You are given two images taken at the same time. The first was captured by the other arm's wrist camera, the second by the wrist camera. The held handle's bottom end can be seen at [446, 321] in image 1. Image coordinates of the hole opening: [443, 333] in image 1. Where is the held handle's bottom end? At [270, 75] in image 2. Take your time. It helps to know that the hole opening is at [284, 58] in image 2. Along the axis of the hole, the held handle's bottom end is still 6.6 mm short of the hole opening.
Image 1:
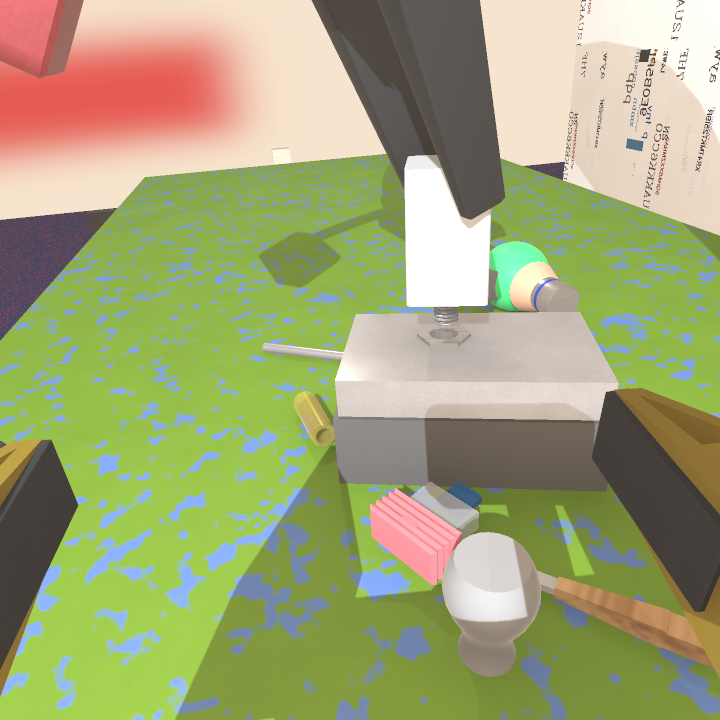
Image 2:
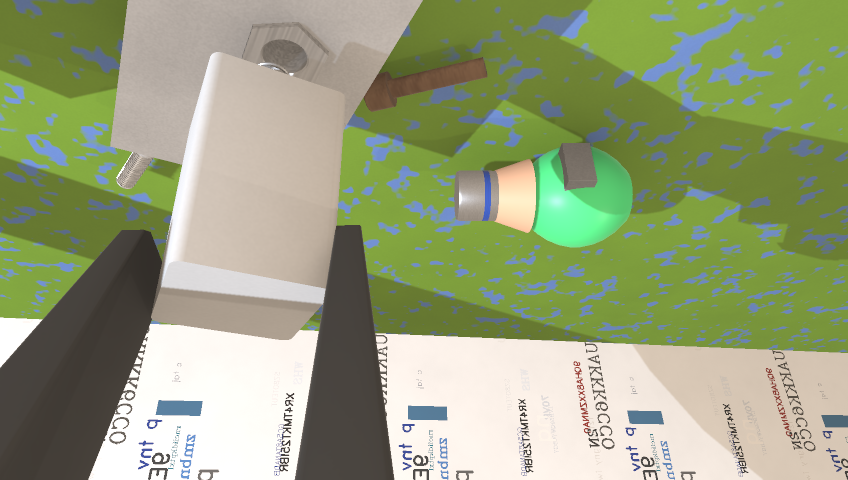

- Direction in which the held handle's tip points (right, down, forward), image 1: [0.06, 0.88, 0.47]
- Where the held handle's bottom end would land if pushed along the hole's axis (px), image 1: [446, 335]

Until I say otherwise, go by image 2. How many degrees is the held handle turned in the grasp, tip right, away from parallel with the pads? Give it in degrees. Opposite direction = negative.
0.0
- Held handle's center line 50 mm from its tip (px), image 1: [447, 195]
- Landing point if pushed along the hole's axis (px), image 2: [273, 57]
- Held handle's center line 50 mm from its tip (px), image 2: [246, 252]

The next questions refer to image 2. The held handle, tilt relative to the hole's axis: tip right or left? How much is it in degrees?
0.0°

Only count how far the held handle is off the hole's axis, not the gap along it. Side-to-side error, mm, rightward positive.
-2.7 mm

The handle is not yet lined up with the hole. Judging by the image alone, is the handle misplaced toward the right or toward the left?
Toward the left

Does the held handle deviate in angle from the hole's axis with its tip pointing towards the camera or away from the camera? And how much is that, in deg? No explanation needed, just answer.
0.0°
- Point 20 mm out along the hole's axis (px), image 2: [277, 118]

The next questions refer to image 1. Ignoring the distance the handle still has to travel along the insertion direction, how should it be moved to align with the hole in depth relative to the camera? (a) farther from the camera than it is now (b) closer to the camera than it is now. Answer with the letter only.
a
